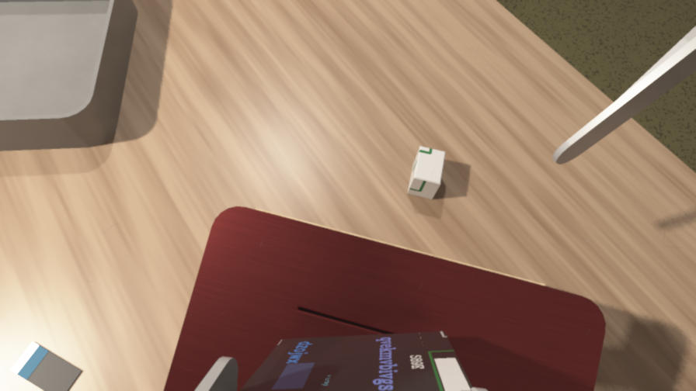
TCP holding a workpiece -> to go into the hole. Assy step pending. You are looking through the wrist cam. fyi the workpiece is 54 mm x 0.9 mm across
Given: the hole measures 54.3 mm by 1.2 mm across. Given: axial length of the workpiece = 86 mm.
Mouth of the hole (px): (369, 328)
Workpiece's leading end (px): (362, 336)
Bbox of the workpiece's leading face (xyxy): [286, 331, 440, 341]
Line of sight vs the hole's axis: 12 degrees
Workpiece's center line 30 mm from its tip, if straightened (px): (361, 363)
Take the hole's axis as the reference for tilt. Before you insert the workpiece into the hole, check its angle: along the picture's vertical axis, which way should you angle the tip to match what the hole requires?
Down
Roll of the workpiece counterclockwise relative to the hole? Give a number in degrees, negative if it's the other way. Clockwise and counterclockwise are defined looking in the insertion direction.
19
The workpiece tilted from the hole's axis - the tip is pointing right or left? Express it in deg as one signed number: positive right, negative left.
3
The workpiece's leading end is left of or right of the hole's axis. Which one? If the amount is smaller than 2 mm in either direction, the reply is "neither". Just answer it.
Left
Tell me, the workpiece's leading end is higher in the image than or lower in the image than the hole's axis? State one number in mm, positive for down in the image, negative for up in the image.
0.0
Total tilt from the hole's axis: 4 degrees
